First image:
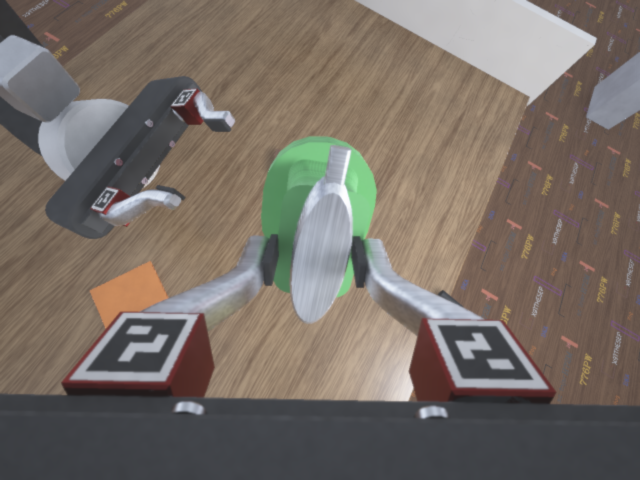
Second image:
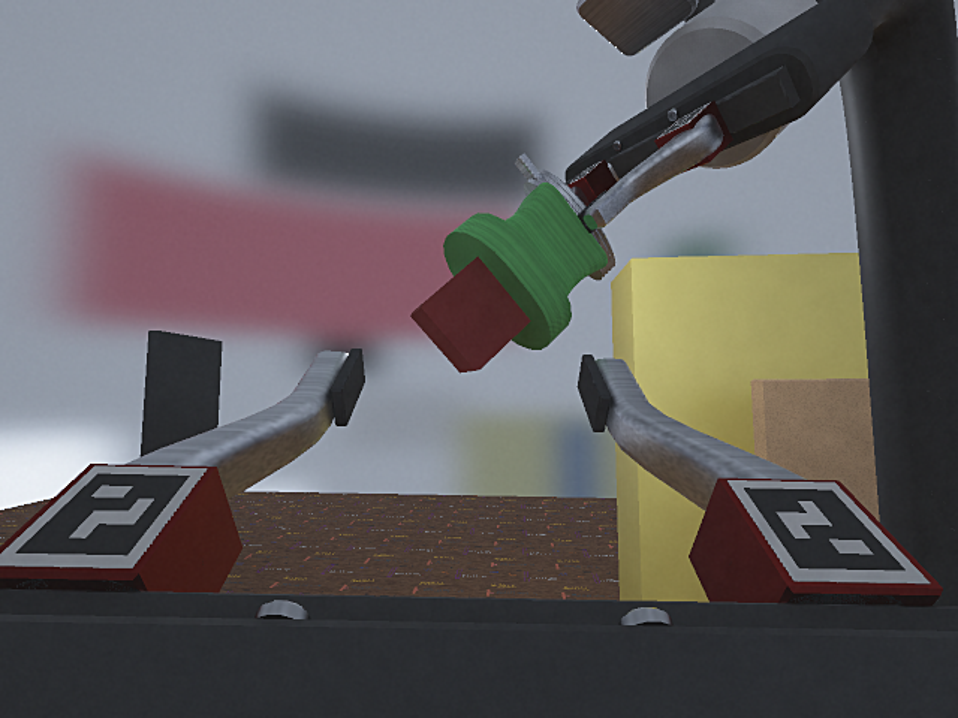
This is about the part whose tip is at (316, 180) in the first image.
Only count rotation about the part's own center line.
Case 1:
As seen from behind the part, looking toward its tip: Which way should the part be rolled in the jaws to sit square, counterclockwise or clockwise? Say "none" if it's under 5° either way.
counterclockwise
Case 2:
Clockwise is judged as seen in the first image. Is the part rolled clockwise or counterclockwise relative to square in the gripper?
clockwise
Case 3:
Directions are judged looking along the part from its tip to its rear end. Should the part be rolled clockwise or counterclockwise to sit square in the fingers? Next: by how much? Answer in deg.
clockwise, 8°
